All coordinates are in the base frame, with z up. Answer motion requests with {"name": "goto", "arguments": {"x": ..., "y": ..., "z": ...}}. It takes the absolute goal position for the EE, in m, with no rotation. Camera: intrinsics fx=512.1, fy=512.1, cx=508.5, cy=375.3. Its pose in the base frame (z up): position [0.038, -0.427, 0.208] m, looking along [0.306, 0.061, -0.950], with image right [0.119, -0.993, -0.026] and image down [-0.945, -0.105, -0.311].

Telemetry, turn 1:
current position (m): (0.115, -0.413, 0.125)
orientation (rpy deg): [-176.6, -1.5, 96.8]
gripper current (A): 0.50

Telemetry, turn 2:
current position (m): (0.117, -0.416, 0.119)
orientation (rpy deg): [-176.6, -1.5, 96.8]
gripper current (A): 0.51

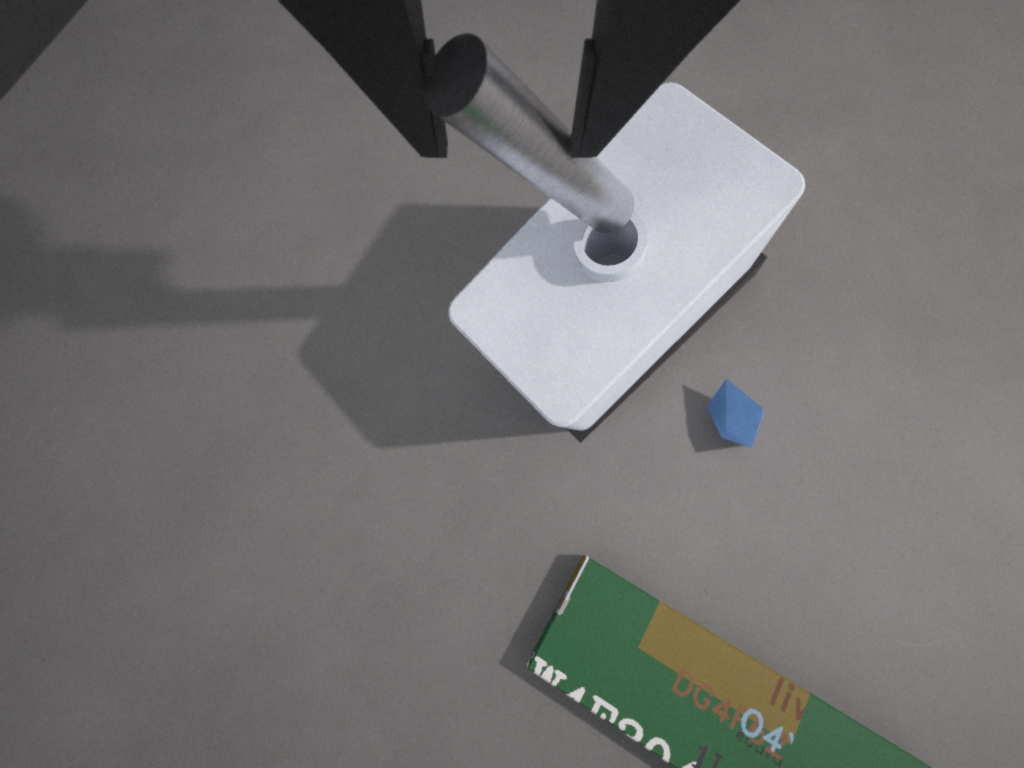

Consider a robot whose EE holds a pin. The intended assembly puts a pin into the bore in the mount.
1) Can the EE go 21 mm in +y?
{"name": "goto", "arguments": {"x": 0.117, "y": -0.395, "z": 0.119}}
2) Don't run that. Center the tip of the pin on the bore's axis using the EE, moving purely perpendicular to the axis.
{"name": "goto", "arguments": {"x": 0.110, "y": -0.416, "z": 0.118}}
